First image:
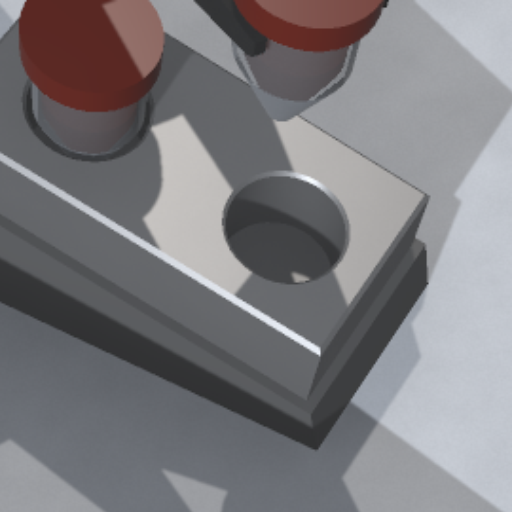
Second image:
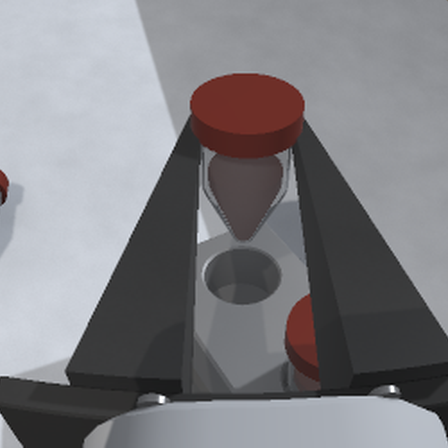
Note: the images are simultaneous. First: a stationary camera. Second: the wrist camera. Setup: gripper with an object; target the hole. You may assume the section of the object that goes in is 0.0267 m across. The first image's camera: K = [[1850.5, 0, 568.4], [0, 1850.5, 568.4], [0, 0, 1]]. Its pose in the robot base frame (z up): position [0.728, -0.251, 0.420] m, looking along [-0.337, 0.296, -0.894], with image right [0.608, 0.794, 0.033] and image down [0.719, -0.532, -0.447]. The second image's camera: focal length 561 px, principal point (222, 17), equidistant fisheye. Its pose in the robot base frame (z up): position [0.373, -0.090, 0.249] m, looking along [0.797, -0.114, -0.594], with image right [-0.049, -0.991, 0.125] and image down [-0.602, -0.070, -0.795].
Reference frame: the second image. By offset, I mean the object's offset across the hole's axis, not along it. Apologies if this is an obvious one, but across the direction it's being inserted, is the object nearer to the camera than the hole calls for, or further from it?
nearer

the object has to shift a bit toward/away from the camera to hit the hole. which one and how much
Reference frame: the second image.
away, 12.0 mm
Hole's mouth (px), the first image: (286, 226)
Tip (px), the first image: (280, 108)
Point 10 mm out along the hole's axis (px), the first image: (291, 206)
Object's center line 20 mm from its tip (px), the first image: (291, 58)
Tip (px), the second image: (243, 236)
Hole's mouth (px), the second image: (241, 274)
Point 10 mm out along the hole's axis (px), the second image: (242, 257)
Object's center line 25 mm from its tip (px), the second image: (245, 180)
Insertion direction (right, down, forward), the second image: [0.00, 0.92, 0.40]
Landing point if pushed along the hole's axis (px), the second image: (241, 297)
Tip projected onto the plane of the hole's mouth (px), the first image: (264, 186)
